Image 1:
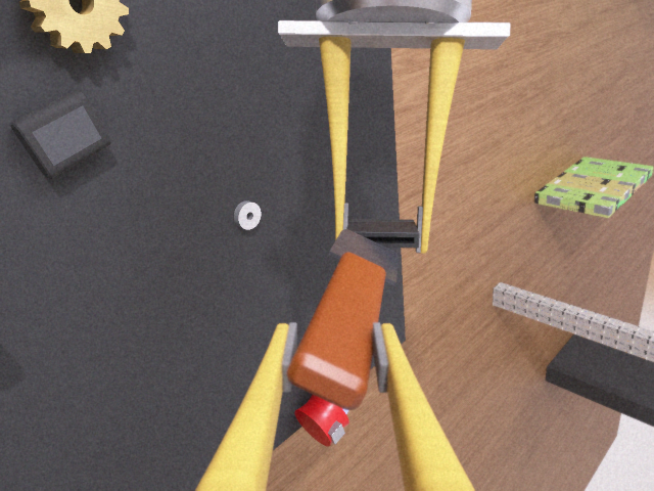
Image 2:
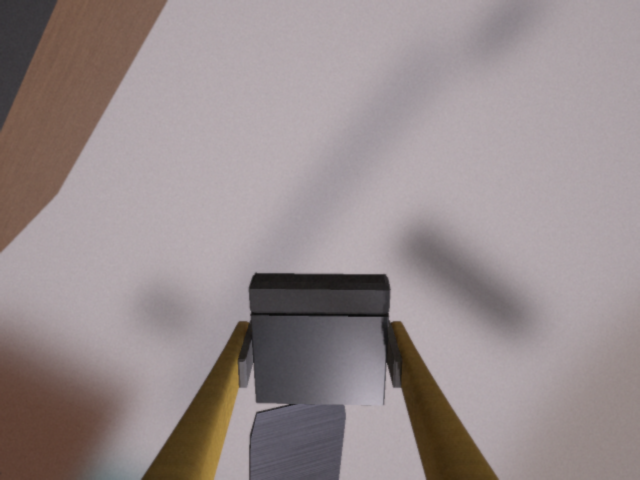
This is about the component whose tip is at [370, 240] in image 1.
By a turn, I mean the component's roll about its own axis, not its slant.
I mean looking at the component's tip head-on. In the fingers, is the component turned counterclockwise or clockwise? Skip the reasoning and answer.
counterclockwise

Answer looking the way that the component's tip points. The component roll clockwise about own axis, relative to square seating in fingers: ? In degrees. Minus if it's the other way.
24.1

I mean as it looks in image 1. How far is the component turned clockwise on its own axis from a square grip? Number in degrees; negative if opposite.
24.1
